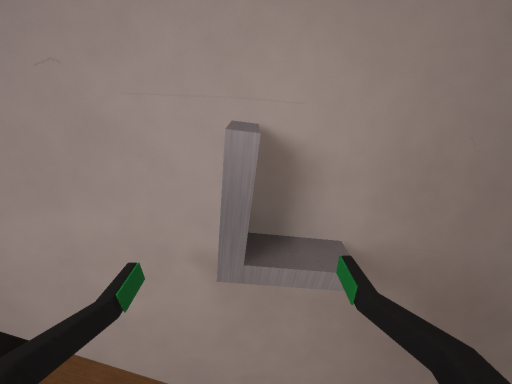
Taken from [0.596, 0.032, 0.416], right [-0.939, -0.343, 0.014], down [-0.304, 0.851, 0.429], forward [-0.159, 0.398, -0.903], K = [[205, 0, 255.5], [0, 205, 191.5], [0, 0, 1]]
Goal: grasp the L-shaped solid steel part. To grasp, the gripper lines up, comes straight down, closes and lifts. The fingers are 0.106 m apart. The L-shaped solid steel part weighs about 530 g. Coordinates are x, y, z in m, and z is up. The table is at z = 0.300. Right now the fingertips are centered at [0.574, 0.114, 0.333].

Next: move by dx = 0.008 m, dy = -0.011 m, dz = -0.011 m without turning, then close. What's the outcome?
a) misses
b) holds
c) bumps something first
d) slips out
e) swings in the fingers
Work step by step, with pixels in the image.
Open fingertips: [139, 237] and [326, 231]
Their height above the table: 0.021 m
Way in: clear.
The fingers overlap it by 0.009 m from their tips.
Width at the pads: 0.015 m
Once gripped, the pads press on it head-on.
Weight: about 530 g
Center of mass: [265, 231], 0.018 m horizontally from the middle of where it's gripped
The pads can hold that.
Answer: b

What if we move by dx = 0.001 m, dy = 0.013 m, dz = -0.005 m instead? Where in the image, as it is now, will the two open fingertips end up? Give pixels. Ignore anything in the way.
[142, 279] and [321, 273]

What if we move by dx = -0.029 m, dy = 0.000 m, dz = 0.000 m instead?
[195, 283] and [382, 277]
